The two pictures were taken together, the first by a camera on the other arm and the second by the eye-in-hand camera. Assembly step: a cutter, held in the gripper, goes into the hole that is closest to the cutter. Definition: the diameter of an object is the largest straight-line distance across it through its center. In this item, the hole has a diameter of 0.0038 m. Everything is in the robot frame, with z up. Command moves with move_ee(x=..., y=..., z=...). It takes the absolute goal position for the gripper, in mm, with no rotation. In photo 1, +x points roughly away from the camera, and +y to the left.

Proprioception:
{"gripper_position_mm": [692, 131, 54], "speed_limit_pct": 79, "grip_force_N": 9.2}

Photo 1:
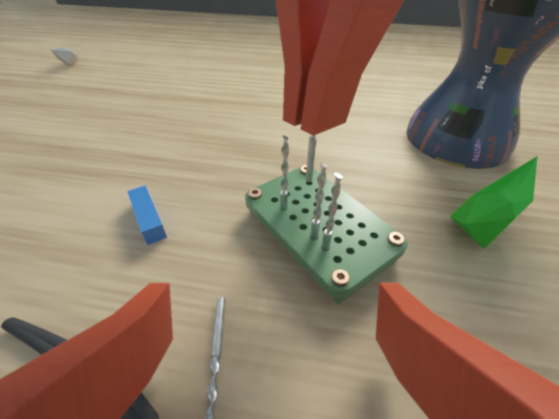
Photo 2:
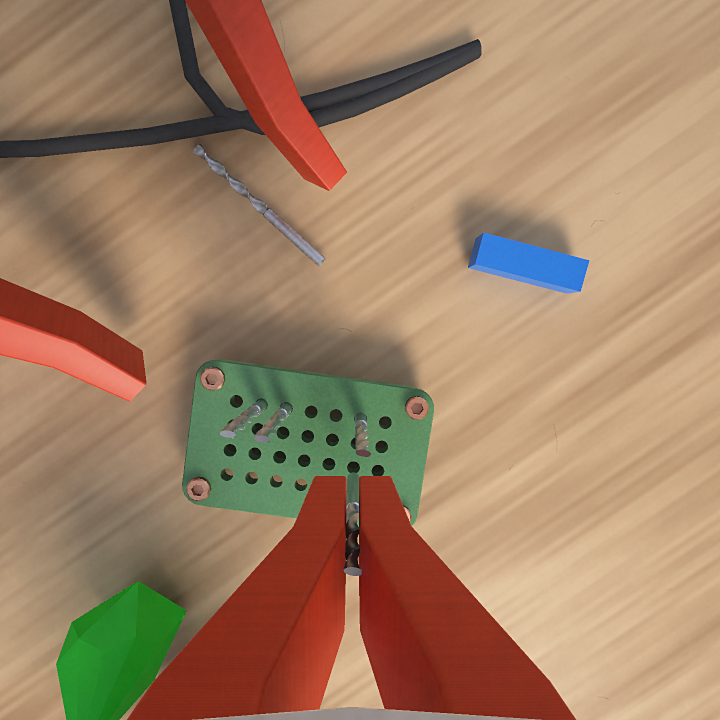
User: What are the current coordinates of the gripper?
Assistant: [692, 131, 54]

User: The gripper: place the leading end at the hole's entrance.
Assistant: move_ee(x=692, y=131, z=44)
